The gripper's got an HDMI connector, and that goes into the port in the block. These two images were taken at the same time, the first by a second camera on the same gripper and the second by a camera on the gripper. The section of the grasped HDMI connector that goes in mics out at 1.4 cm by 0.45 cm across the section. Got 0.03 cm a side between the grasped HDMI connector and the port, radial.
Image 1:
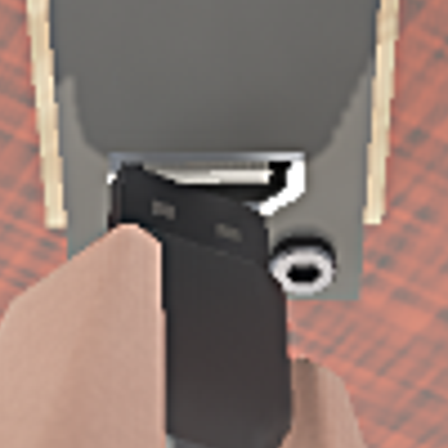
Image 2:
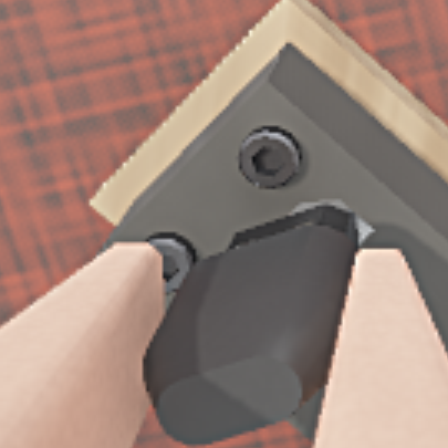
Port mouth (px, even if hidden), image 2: (292, 261)
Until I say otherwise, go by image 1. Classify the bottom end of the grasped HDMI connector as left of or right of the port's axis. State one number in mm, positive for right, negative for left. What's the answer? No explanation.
-2
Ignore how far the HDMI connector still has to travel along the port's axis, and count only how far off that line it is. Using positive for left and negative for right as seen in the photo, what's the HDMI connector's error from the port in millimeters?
+2 mm
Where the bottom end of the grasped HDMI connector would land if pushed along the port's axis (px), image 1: (184, 201)
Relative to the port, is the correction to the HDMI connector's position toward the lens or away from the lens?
Toward the lens
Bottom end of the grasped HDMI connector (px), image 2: (288, 236)
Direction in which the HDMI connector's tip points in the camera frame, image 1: [0.01, -0.55, 0.84]
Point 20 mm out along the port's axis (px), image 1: (208, 365)
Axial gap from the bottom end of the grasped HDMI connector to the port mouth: 0 mm
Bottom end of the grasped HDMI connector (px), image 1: (184, 202)
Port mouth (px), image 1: (206, 183)
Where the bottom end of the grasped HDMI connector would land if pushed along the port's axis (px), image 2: (289, 235)
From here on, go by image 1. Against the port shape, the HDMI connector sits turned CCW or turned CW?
CW
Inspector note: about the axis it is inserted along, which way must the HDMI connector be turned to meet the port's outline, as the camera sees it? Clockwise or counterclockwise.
counterclockwise
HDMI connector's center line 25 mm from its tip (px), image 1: (183, 440)
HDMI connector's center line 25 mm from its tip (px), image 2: (235, 383)
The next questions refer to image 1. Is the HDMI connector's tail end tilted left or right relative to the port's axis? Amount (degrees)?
0.0°
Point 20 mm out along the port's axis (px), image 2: (253, 377)
